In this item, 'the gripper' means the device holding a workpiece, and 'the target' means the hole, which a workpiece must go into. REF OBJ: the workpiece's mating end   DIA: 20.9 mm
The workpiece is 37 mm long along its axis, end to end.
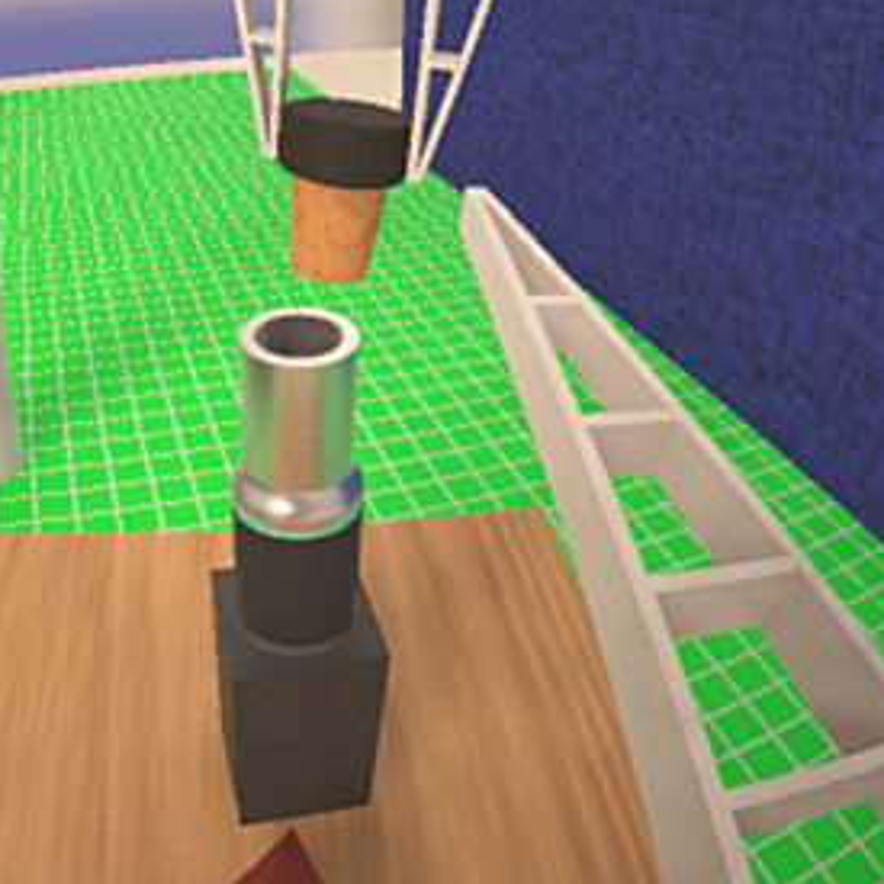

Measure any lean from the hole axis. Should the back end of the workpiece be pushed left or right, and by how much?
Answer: Left, 7°
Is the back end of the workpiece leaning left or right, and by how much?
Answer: Right, 7°
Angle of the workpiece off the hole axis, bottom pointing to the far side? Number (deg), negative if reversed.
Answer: -3
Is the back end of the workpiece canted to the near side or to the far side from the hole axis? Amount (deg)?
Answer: Far side, 3°
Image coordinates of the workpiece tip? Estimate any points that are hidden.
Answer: (328, 268)
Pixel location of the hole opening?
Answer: (299, 335)
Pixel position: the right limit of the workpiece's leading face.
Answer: (367, 272)
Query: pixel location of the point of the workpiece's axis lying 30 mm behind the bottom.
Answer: (346, 140)
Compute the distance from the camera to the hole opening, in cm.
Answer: 21.4 cm
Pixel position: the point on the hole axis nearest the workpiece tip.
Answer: (299, 264)
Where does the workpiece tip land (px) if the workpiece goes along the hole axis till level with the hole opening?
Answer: (327, 339)
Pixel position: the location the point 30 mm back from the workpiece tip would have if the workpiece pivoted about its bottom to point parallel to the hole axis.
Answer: (330, 141)
